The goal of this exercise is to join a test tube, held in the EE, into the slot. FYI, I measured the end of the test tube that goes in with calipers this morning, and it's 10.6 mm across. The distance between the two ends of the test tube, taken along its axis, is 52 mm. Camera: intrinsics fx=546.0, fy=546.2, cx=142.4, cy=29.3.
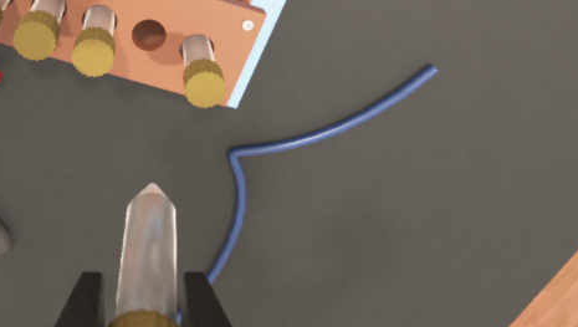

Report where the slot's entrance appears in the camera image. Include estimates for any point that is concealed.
(148, 35)
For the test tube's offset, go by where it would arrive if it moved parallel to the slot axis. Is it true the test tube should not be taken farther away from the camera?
Yes
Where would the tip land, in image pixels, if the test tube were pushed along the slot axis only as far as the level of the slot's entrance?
(148, 46)
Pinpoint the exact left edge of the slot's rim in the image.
(131, 36)
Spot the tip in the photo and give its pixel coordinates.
(152, 188)
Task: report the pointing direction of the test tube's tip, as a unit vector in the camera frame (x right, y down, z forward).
[0.05, -0.30, 0.95]
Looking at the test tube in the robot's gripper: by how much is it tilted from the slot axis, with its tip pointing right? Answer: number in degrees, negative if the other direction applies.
3
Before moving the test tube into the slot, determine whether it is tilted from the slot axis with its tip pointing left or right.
right
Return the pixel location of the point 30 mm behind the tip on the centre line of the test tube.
(147, 281)
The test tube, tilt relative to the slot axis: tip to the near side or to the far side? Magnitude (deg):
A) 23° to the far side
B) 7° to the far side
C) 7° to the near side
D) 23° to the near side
B
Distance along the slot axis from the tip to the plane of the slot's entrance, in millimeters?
77.7 mm
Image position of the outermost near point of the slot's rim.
(148, 19)
